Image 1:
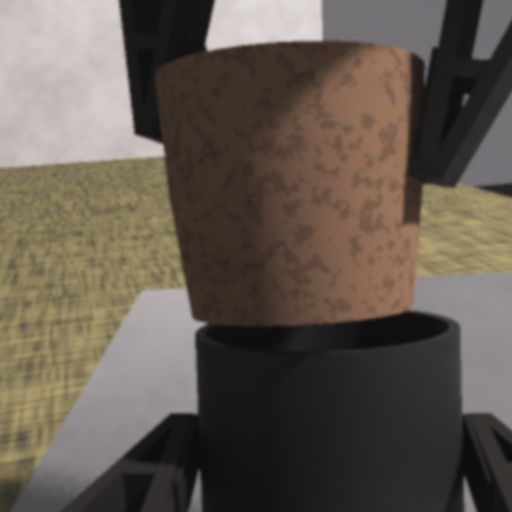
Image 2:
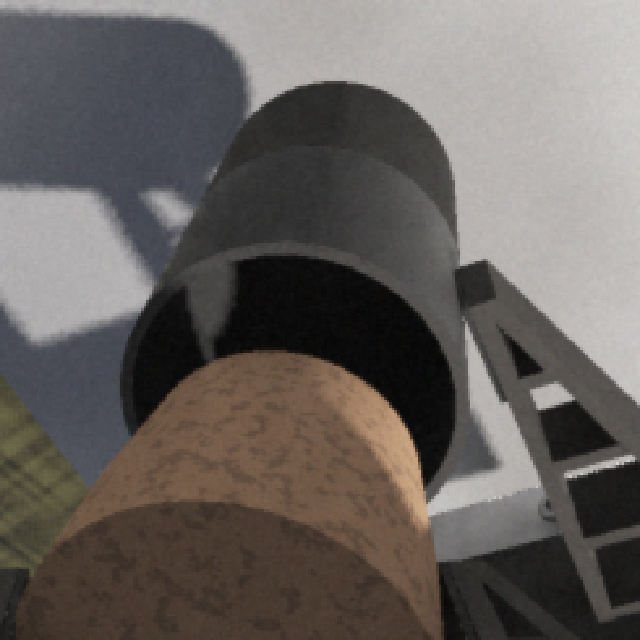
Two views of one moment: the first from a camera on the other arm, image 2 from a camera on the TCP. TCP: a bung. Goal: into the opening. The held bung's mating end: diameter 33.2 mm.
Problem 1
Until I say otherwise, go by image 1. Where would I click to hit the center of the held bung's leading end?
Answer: (302, 309)
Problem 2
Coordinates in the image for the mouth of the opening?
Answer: (327, 326)
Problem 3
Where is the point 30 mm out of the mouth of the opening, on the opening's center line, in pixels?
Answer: (320, 112)
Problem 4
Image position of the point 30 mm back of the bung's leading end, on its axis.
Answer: (291, 83)
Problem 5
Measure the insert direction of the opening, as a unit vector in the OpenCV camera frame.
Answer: [0.03, 1.00, 0.04]
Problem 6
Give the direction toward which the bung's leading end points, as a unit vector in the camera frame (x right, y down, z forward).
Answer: [0.05, 1.00, 0.01]
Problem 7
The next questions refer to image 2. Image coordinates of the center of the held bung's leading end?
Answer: (280, 475)
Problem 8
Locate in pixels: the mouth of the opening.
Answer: (290, 404)
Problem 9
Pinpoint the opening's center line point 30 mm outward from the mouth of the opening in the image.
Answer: (249, 594)
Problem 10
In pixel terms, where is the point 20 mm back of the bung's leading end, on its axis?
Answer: (246, 600)
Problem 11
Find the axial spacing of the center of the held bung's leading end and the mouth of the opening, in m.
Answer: 0.0033 m
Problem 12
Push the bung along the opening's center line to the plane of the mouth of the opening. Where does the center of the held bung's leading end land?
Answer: (284, 458)
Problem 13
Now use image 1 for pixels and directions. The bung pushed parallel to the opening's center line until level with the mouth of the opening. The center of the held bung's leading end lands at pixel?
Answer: (303, 334)
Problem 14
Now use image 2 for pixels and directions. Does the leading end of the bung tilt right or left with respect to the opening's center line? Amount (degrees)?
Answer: Right, 2.0°
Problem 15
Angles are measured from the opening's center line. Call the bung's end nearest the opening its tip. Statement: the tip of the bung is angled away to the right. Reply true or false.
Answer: true
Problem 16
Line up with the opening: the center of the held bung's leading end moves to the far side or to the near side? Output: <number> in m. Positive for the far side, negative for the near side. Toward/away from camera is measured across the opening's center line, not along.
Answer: -0.0067
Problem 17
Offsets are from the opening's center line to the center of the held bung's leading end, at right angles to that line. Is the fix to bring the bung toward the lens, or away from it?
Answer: Toward the lens, 6.7 mm.
